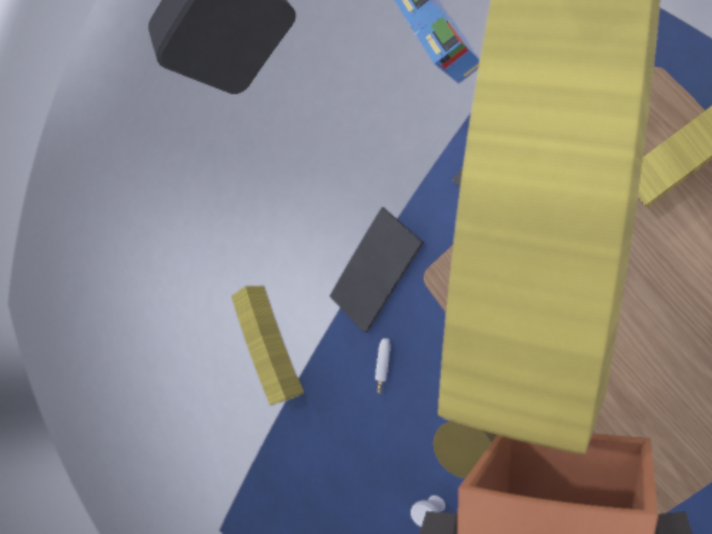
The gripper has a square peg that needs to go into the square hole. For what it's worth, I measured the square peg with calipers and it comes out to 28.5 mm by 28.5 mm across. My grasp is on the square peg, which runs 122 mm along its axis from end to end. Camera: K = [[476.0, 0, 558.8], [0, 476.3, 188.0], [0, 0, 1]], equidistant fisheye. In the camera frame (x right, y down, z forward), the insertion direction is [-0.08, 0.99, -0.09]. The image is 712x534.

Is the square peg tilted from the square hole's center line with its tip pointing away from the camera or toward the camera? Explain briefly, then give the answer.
If it were straight, the square peg would be seen about 69° from end-on
It's seen about 63° from end-on
Its rear end leans 69 - 63 = 6° toward the camera, so its tip points away from the camera
Answer: away
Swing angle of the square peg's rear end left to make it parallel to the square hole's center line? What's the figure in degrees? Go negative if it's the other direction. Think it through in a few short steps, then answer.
Tip at [529, 410]
50 mm back along its center line: [562, 171]
If it were straight, that would be at [548, 172]
The difference has a component of 14.4 px right
At about 5.05 px/mm, that's 14.4 / 5.05 = 2.9 mm
Its rear end leans asin(2.9 / 50) = 3° that way, so its tip points left
Answer: 3
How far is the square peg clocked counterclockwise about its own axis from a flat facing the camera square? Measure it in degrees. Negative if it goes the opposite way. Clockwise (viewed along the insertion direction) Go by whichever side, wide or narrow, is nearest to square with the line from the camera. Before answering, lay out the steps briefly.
Across its tip, its midline runs from [471, 395] to [590, 423]
Square to the camera, that would run from [467, 400] to [591, 417]
So it's rolled about 12° clockwise
Answer: -12
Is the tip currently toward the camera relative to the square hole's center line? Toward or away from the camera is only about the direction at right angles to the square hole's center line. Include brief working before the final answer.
Tip at [529, 410], square hole at [568, 462]
Gap along the axis ≈ 7.5 mm
Pushed straight in, it lands at [527, 441]
Its miss has a component of 17.9 px away from the camera
Scale that way ≈ 2.06 px/mm
Offset = 17.9 / 2.06 = 8.7 mm
Answer: no
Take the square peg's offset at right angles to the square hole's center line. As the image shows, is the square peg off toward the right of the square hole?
No
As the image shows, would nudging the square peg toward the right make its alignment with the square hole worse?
No
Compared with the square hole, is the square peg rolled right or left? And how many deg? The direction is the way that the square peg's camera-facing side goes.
left, 4 degrees
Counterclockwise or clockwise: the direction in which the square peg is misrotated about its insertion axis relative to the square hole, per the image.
clockwise
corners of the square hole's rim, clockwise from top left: [512, 425], [642, 440], [645, 508], [473, 485]
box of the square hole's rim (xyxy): [473, 425, 645, 508]
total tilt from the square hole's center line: 7 degrees
